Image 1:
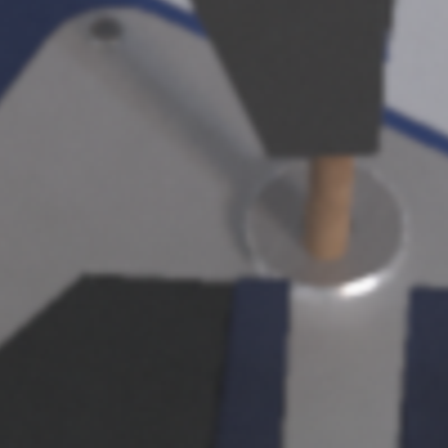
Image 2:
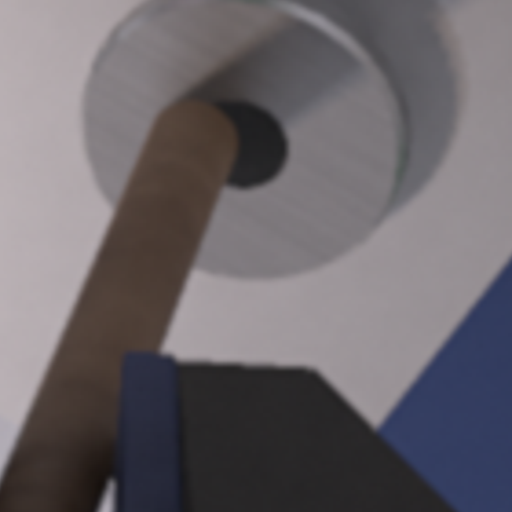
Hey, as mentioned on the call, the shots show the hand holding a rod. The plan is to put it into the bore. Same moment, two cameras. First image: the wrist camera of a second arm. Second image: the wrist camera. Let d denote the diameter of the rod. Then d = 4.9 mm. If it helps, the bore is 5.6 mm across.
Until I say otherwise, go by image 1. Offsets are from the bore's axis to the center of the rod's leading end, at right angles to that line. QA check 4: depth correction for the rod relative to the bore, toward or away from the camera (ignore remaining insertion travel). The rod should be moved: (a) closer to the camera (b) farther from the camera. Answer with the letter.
b
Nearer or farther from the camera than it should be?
nearer
